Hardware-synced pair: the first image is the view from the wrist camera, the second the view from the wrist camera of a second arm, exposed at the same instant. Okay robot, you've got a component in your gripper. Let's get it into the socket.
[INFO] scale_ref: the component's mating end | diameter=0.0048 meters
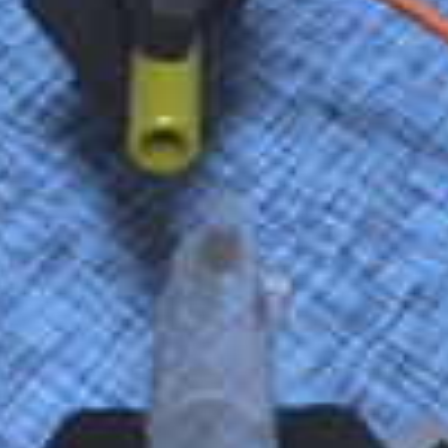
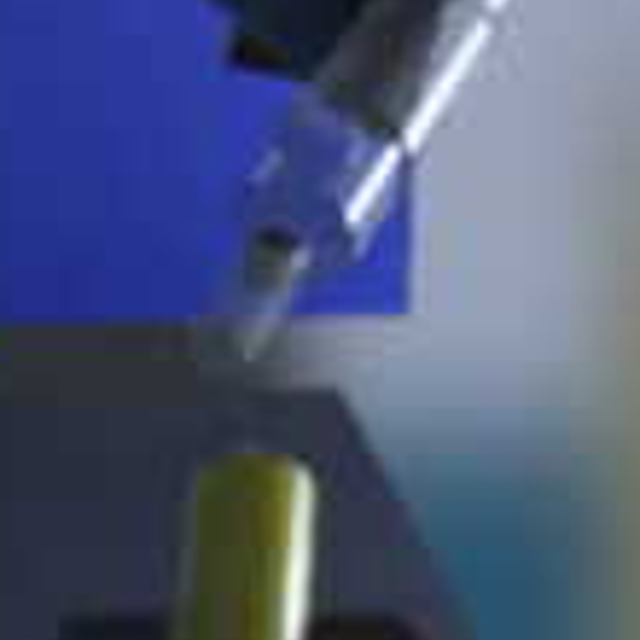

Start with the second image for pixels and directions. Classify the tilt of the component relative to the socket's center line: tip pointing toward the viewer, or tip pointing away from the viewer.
Toward

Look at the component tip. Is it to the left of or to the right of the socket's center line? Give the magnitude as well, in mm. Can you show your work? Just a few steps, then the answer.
Tip at [213, 353], socket at [253, 486]
Gap along the axis ≈ 5.5 mm
Pushed straight in, it lands at [207, 412]
Its miss has a component of 53.0 px to the left
Scale that way ≈ 14.54 px/mm
Offset = 53.0 / 14.54 = 3.6 mm
Answer: 3.6 mm left

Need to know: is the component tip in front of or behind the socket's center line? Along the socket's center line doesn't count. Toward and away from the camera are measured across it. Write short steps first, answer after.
The second image: tip at [213, 353], socket at [253, 486]
The first image: tip at [221, 209], socket at [163, 147]
Let g be the gap along the axis, d the offset away from the second image's camera, and s the offset to the right in the second image
s ≈ -3.6 mm
In the second image it looks 9.0 mm out along the axis: 0.78 g - 0.63 d - 0.01 s = 9.0
In the first image it looks 7.0 mm across the axis (right is positive): -0.99 d + 0.13 s = 7.0
Solving: g = 5.4 mm, d = -7.5 mm
Answer: In front

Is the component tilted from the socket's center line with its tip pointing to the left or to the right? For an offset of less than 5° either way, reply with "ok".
Left
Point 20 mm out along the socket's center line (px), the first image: [160, 268]
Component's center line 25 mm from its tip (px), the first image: [216, 305]
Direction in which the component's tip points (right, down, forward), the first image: [0.04, -0.31, 0.95]
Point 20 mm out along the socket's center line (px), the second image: [269, 287]
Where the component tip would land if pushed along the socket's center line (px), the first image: [220, 178]
